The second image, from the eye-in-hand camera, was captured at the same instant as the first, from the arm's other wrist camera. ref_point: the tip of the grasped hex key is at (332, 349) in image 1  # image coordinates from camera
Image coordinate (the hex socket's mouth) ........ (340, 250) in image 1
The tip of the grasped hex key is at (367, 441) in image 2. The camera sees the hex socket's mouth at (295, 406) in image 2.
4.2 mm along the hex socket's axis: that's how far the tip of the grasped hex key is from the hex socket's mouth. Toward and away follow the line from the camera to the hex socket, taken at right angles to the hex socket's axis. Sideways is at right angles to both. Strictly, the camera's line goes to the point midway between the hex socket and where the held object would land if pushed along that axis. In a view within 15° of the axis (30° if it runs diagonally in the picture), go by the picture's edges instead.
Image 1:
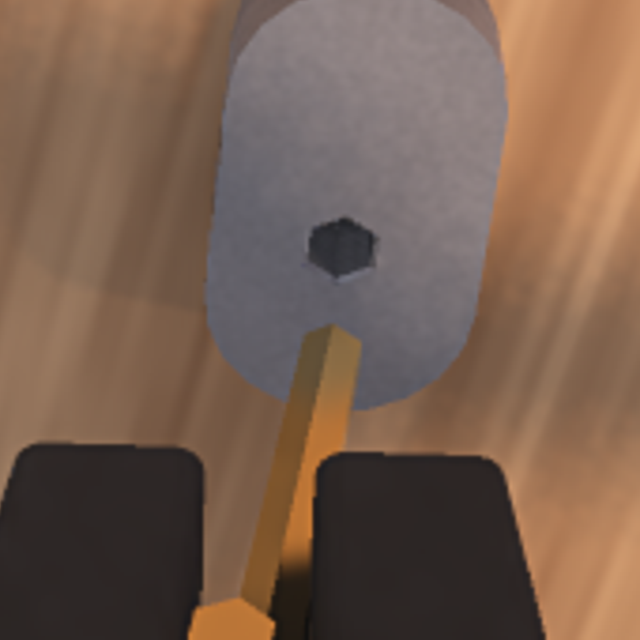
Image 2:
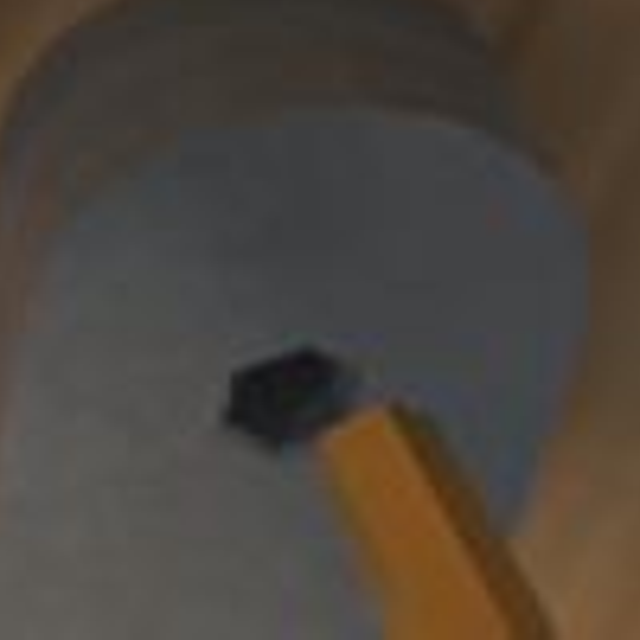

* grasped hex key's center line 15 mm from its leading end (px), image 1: (288, 548)
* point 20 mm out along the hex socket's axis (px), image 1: (346, 522)
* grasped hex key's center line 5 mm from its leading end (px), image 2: (454, 602)
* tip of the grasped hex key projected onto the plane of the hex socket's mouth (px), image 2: (323, 321)
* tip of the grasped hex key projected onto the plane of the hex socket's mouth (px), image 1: (332, 298)
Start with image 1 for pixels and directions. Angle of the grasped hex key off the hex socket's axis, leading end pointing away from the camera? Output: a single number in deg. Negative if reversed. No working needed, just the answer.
+3.0
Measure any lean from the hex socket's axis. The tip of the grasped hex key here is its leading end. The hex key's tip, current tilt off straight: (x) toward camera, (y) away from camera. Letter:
y
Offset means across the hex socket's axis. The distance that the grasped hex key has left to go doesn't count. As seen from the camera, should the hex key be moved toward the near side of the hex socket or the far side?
near
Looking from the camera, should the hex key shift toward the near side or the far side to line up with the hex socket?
Near side
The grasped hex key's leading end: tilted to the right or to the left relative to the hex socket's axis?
right
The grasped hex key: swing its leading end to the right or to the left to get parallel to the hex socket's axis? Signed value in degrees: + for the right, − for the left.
-9.2
